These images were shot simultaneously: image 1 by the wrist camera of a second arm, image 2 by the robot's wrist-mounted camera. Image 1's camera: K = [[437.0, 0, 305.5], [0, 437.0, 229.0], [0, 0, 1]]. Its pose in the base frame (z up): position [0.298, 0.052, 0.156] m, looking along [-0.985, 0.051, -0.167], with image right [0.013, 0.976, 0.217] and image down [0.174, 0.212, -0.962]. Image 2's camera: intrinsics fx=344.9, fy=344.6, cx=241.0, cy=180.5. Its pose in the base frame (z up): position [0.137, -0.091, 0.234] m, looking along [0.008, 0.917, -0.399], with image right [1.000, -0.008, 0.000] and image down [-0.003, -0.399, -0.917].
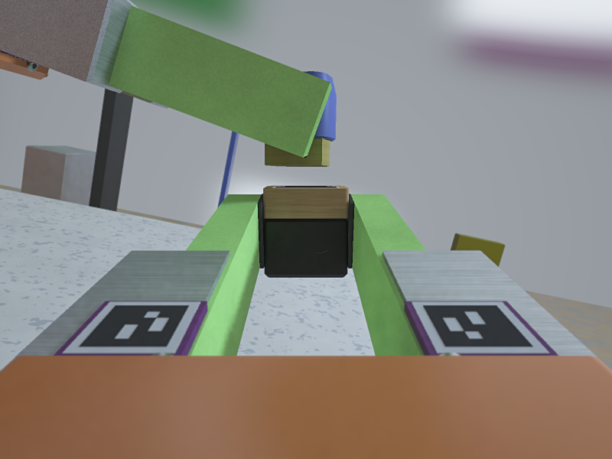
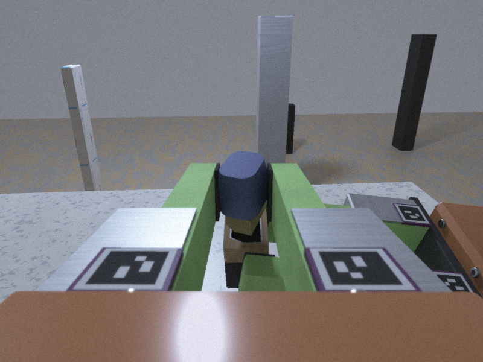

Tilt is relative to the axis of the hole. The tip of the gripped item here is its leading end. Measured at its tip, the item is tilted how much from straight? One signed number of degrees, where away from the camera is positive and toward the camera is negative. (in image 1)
-2°
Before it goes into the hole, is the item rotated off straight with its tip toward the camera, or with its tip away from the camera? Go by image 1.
It's rotated with its tip toward the camera.
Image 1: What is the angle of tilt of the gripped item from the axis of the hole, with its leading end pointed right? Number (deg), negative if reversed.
-1
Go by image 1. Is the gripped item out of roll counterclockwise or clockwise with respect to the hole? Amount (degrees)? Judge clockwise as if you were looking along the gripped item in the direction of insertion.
clockwise, 22°
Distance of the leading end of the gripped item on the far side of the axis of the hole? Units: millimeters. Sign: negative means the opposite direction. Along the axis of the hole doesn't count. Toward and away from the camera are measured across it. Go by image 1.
0
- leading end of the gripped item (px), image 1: (299, 166)
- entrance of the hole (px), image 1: (306, 187)
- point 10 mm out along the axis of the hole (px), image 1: (306, 158)
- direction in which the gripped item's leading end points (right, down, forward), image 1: [-0.02, 0.99, 0.11]
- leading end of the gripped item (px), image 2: (245, 217)
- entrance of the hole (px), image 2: (245, 226)
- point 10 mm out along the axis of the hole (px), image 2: (245, 210)
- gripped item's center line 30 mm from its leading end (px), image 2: (242, 165)
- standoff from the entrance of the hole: 7 mm
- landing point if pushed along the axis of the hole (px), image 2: (246, 229)
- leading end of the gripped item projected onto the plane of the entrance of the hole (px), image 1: (300, 187)
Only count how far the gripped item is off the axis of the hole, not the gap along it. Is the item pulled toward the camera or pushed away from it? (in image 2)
pulled
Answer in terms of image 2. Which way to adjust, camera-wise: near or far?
Far.
